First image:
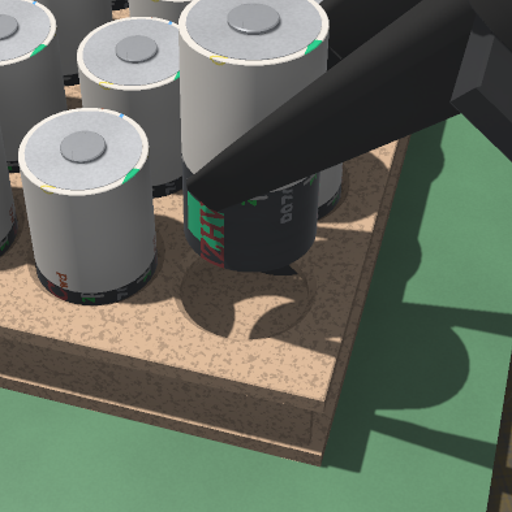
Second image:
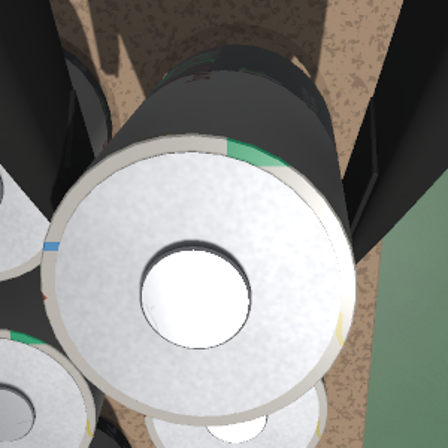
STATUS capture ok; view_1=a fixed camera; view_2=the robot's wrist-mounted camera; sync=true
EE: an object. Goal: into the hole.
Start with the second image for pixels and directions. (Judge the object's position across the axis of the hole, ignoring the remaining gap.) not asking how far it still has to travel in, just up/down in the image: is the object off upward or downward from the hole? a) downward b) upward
b

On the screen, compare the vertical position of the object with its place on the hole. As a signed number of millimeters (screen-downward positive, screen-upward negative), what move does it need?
+1.6 mm

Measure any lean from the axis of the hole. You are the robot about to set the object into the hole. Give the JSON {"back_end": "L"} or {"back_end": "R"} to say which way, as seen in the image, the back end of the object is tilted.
{"back_end": "L"}

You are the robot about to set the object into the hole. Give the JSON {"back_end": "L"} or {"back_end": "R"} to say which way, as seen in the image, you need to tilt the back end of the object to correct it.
{"back_end": "R"}
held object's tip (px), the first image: (249, 227)
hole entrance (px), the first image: (244, 284)
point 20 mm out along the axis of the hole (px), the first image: (243, 231)
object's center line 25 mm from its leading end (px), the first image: (251, 149)
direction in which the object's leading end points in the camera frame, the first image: [0.05, 0.78, 0.62]
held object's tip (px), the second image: (236, 146)
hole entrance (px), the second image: (236, 127)
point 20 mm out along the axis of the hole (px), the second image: (236, 153)
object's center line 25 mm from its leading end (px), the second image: (224, 191)
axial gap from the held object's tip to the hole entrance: 22.0 mm
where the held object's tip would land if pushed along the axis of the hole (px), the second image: (237, 118)
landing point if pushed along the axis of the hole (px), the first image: (250, 286)
